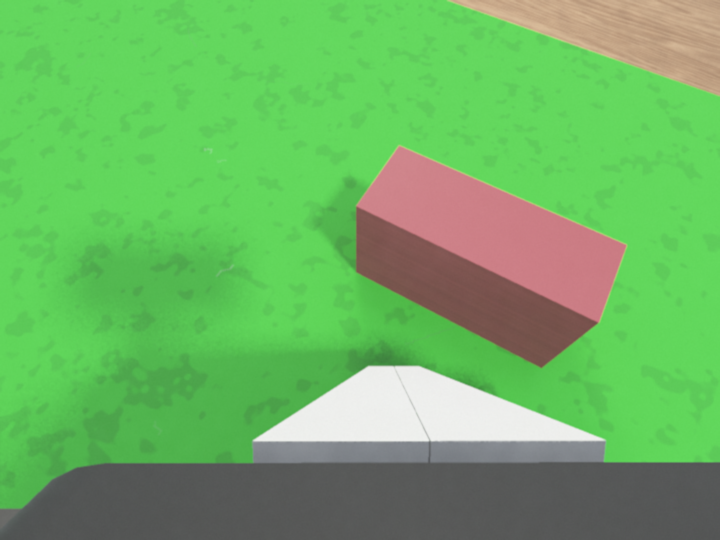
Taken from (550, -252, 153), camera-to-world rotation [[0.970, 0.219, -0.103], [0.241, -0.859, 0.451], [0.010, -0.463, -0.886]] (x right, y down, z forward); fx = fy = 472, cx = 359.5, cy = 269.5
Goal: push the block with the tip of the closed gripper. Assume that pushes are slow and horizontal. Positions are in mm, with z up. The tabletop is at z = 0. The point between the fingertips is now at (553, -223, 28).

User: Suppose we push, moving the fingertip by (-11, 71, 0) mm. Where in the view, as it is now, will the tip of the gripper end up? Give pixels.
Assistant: (405, 180)

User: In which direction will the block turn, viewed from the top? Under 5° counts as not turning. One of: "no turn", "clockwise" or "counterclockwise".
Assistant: clockwise
